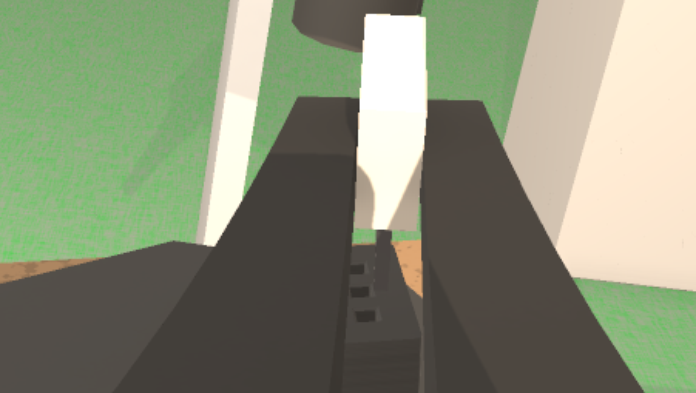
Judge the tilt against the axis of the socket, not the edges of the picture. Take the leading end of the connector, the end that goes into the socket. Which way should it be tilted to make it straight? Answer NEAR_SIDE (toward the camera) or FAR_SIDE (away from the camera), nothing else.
NEAR_SIDE

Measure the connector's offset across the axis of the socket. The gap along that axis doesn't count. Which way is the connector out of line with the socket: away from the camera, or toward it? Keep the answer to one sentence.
It is out of line toward the camera.

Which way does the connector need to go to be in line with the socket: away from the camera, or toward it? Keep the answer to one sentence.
It needs to go away from the camera.

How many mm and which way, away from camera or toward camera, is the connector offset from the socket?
4 mm toward the camera.

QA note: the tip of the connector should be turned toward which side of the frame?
Right

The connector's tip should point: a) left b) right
b

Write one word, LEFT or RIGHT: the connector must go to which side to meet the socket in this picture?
LEFT

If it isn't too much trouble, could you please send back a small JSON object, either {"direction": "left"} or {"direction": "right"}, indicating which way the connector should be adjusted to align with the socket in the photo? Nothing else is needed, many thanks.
{"direction": "left"}

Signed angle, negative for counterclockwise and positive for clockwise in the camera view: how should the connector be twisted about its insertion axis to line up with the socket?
-9°

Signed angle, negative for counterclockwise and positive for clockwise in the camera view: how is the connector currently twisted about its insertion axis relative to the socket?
9°

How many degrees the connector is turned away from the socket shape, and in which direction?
9° clockwise
